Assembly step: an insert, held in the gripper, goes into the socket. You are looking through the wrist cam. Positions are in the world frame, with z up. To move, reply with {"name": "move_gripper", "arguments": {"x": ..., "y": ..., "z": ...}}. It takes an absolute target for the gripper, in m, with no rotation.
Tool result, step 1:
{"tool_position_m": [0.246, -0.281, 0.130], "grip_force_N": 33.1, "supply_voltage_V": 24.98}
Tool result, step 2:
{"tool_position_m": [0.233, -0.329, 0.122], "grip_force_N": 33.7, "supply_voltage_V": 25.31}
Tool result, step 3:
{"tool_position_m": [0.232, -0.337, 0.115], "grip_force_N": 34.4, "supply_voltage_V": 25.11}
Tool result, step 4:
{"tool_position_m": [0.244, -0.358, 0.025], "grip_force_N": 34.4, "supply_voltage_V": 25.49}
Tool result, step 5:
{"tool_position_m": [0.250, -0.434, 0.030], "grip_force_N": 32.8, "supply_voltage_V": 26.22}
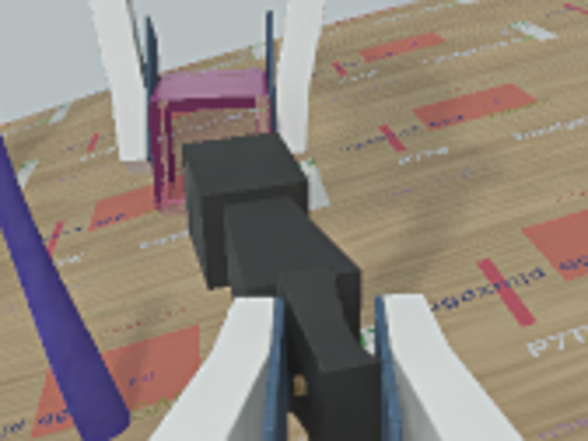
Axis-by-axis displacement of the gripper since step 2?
[0.017, -0.105, -0.092]
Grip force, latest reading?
32.8 N
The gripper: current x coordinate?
0.250
